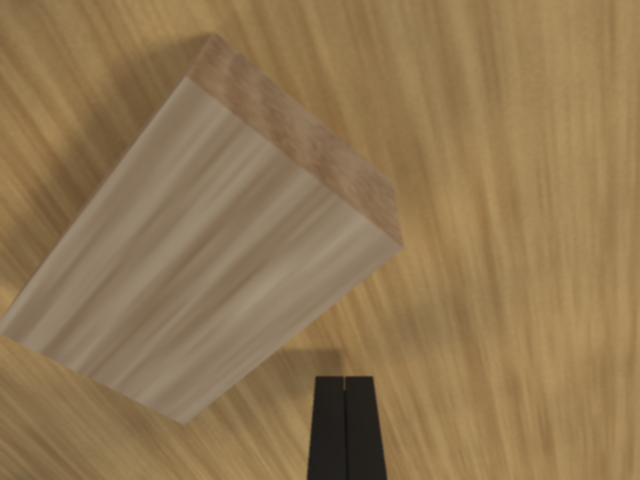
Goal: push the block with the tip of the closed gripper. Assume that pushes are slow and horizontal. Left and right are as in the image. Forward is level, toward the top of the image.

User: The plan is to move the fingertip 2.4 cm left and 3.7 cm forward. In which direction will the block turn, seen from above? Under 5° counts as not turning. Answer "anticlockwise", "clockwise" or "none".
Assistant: none

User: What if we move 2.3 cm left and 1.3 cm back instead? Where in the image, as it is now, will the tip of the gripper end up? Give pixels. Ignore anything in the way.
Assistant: (257, 426)
